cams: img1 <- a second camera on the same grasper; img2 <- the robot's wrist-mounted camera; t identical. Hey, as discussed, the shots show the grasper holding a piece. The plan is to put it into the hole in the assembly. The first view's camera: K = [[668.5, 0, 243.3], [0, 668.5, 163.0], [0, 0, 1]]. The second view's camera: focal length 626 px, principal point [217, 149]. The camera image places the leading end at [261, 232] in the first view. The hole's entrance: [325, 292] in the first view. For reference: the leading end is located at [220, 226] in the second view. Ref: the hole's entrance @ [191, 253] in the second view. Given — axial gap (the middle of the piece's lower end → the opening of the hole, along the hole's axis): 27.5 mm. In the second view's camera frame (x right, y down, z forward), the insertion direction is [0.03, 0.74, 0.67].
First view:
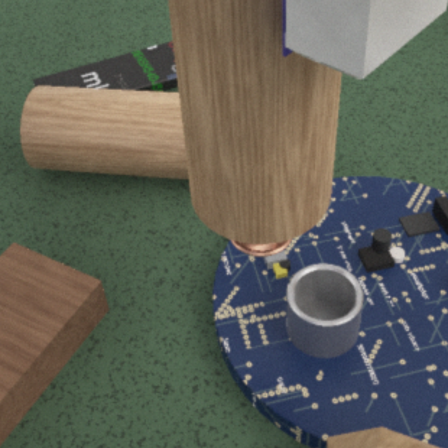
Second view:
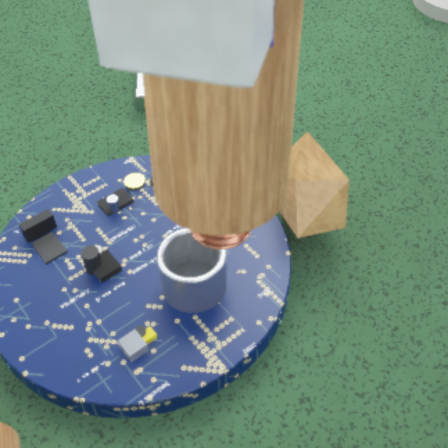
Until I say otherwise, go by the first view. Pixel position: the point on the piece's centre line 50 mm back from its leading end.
[258, 56]
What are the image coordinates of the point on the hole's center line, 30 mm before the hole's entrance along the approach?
[331, 214]
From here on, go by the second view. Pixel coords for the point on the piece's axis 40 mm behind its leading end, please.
[220, 95]
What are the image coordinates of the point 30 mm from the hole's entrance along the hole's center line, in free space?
[184, 180]
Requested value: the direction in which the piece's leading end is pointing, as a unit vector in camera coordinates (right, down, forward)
[0.01, 0.75, 0.66]
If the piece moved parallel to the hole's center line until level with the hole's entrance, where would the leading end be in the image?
[223, 292]
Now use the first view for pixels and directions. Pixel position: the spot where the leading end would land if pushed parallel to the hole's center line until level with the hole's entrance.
[263, 302]
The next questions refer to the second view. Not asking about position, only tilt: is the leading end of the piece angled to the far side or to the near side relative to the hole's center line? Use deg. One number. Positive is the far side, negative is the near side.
-0.9
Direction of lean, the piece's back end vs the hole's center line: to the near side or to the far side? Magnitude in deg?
Far side, 0.9 degrees
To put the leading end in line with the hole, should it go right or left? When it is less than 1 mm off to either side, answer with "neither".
Left
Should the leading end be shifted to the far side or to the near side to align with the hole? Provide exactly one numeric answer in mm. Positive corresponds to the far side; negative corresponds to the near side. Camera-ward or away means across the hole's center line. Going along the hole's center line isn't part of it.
14.6
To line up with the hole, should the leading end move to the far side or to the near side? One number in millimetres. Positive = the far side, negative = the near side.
14.6
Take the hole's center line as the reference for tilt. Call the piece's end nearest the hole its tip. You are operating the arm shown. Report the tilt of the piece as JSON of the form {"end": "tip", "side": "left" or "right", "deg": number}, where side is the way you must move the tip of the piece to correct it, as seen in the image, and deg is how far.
{"end": "tip", "side": "right", "deg": 1.5}
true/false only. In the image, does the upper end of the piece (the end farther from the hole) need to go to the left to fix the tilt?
true
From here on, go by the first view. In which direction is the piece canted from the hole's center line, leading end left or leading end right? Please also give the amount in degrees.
Left, 0.4 degrees
